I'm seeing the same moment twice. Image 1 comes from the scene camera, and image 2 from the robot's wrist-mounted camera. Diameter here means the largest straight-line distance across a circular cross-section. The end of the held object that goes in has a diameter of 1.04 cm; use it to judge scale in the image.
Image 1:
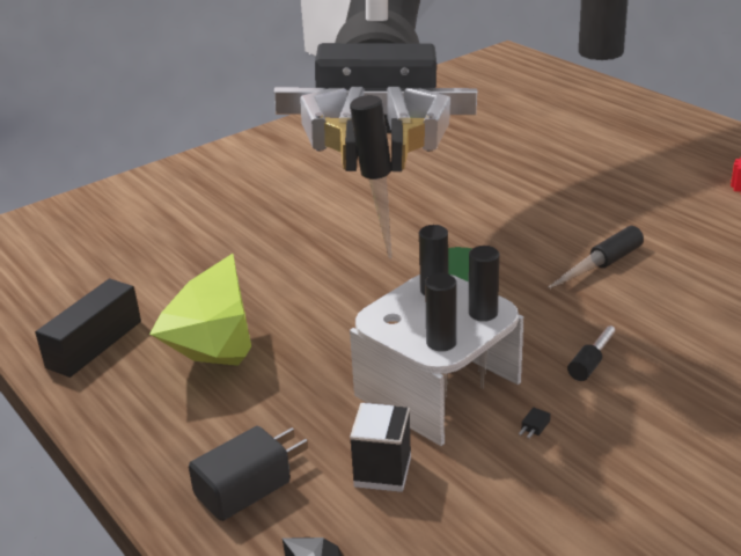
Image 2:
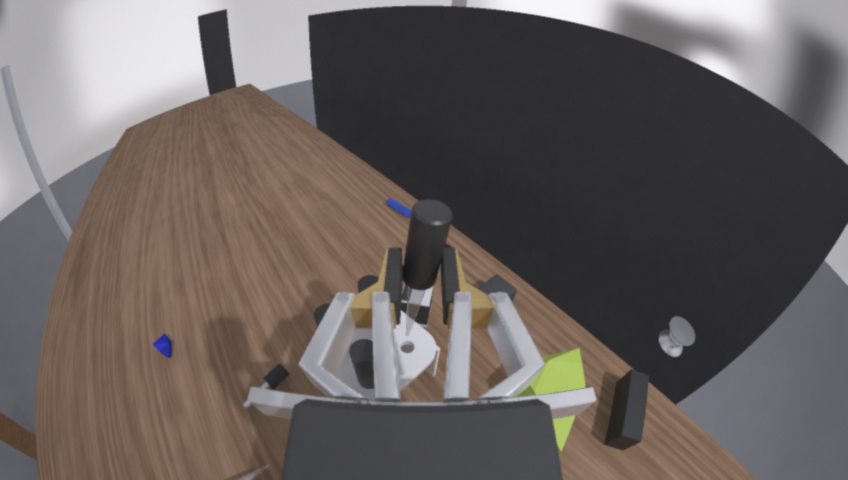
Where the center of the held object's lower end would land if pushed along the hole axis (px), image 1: [392, 307]
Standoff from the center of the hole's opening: 35 mm
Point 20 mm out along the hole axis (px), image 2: [407, 332]
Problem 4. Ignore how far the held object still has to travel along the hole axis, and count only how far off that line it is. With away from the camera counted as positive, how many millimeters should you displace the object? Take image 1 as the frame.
-11 mm
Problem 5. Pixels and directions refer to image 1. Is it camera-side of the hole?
No.
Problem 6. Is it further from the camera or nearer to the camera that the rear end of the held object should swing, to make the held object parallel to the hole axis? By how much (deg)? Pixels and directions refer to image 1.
0°
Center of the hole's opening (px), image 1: [392, 318]
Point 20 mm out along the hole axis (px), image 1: [391, 290]
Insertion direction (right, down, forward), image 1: [0.05, 0.84, 0.54]
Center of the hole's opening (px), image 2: [407, 346]
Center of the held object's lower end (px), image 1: [390, 257]
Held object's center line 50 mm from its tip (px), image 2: [417, 284]
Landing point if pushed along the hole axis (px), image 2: [406, 360]
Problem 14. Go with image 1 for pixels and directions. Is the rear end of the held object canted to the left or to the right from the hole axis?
Left
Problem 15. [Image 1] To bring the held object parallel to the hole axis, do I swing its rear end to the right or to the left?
Right
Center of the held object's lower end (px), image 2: [407, 335]
